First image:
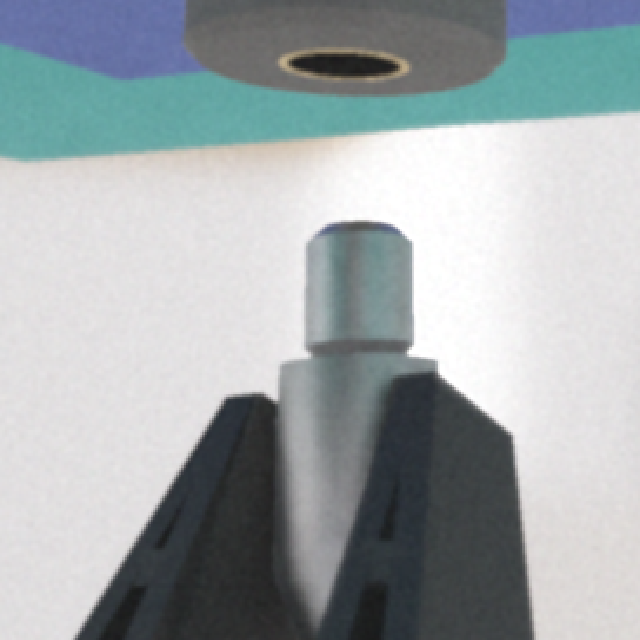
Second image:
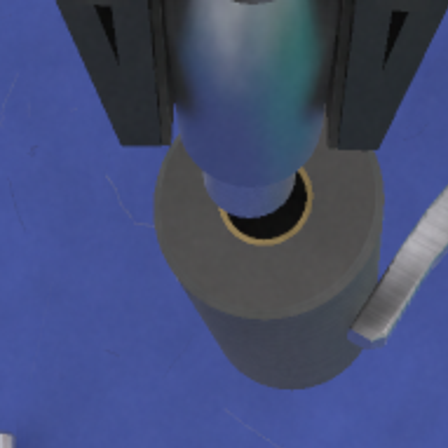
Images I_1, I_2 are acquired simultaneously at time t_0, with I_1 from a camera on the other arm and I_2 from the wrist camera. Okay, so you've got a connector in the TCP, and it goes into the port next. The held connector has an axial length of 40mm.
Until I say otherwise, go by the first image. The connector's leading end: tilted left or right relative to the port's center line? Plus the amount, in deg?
1° left

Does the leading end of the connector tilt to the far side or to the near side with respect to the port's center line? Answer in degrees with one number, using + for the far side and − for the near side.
9

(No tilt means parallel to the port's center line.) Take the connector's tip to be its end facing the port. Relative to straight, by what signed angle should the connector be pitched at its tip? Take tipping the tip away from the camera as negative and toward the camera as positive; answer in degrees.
+9°

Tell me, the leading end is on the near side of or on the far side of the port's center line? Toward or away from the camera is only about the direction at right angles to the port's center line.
far side

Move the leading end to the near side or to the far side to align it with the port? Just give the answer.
near side

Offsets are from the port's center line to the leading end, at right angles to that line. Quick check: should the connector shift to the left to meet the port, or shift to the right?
It should shift to the left.

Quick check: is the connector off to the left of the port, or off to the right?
It's off to the right.
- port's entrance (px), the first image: (344, 65)
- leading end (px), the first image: (360, 228)
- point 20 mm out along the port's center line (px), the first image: (338, 257)
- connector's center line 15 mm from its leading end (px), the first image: (359, 374)
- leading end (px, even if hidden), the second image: (249, 180)
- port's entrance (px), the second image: (265, 198)
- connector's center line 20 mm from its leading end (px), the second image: (250, 86)
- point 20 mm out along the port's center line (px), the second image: (250, 136)
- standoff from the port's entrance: 16.7 mm
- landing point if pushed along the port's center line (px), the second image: (261, 226)
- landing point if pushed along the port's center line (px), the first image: (365, 73)

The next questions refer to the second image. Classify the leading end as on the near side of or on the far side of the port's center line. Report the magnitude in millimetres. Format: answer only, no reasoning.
3.7 mm to the near side
